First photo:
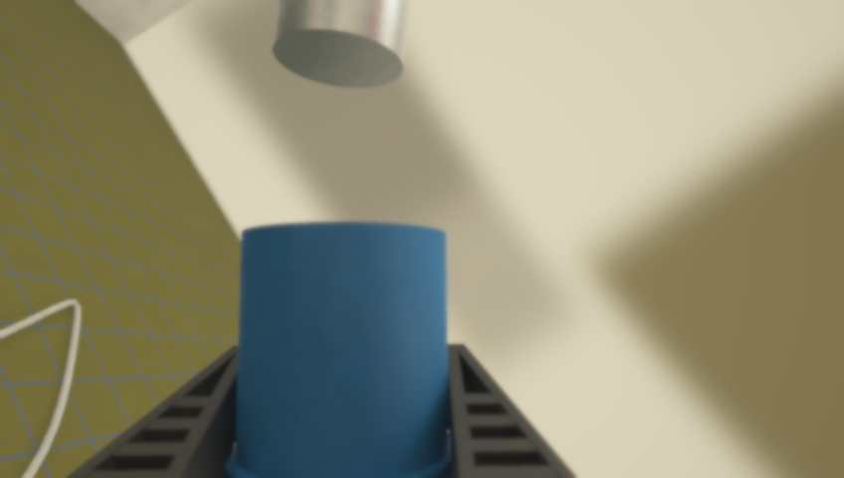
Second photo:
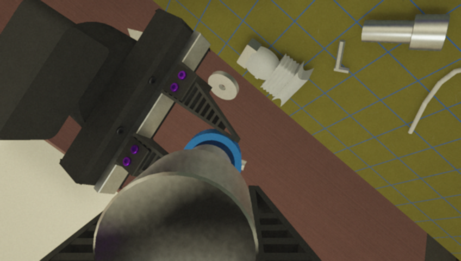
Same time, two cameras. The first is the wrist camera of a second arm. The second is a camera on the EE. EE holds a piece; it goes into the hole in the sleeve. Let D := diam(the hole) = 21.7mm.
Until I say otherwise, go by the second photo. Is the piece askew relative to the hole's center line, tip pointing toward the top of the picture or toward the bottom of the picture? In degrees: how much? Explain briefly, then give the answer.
Tip at (206, 169)
50 mm back along its center line: (184, 228)
If it were straight, that would be at (192, 207)
The difference has a component of 21.0 px toward the bottom of the picture
At about 4.98 px/mm, that's 21.0 / 4.98 = 4.2 mm
Its tail end leans asin(4.2 / 50) = 5° that way, so its tip points toward the top of the picture
=> up, 5°

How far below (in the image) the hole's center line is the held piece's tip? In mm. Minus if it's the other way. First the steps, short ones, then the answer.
Tip at (206, 169), hole at (210, 164)
Gap along the axis ≈ 24.6 mm
Pushed straight in, it lands at (210, 160)
Its miss has a component of 3.4 px toward the top of the picture
Scale that way ≈ 2.21 px/mm
Offset = 3.4 / 2.21 = 1.5 mm
=> -1.5

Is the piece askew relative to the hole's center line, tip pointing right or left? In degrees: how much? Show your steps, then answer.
Tip at (206, 169)
50 mm back along its center line: (184, 228)
If it were straight, that would be at (192, 207)
The difference has a component of 8.0 px left
At about 5.03 px/mm, that's 8.0 / 5.03 = 1.6 mm
Its tail end leans asin(1.6 / 50) = 2° that way, so its tip points right
=> right, 2°

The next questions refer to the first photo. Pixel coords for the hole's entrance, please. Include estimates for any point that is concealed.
(346, 234)

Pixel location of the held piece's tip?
(338, 61)

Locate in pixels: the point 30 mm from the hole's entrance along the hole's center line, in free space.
(347, 29)

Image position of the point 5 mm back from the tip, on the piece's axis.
(342, 28)

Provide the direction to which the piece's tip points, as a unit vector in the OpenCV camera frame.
[-0.08, 0.99, -0.12]

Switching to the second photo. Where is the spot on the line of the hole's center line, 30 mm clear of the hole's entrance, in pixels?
(207, 175)

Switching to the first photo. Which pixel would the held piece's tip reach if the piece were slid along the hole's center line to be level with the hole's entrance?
(337, 233)
